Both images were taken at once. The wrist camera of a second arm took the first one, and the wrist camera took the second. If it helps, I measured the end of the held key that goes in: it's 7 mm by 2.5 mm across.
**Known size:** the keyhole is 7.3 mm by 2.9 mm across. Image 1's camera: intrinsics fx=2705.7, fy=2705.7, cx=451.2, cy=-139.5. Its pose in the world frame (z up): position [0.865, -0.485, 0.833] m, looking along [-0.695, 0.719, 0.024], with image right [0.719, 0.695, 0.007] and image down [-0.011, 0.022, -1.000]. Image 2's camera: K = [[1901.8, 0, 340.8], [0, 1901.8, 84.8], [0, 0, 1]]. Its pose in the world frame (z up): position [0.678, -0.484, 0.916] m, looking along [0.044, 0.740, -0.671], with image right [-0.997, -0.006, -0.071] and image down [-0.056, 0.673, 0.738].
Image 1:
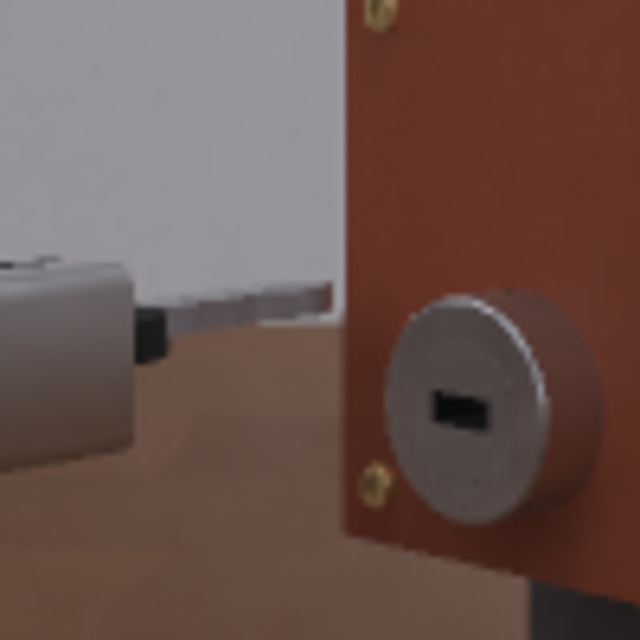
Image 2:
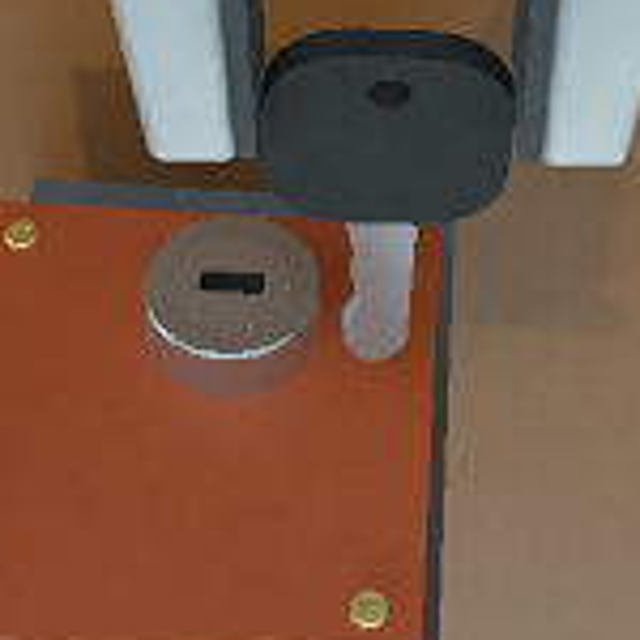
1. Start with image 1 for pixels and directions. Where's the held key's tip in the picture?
(326, 295)
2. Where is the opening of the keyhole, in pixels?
(461, 411)
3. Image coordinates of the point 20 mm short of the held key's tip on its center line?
(156, 319)
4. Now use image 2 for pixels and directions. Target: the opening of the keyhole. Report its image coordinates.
(231, 282)
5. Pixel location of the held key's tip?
(372, 350)
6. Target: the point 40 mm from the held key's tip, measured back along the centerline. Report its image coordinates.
(388, 101)
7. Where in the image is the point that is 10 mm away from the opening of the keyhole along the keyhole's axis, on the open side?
(228, 227)
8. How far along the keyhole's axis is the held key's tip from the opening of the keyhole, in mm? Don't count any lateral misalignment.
1.1 mm
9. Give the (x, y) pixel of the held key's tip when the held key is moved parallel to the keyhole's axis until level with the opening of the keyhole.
(372, 356)
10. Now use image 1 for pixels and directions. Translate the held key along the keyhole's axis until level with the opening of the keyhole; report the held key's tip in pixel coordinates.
(335, 294)
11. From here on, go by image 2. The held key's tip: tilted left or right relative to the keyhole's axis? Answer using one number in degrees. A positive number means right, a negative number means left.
-1
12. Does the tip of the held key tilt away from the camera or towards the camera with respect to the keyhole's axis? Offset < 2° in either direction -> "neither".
neither
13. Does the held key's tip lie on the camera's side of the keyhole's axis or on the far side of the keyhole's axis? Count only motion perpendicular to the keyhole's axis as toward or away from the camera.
Camera's side
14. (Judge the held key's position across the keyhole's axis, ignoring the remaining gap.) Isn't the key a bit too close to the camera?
Yes
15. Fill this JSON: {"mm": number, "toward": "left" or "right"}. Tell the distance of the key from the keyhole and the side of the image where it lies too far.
{"mm": 15.4, "toward": "right"}
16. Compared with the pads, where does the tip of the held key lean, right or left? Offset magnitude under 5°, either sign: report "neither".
neither
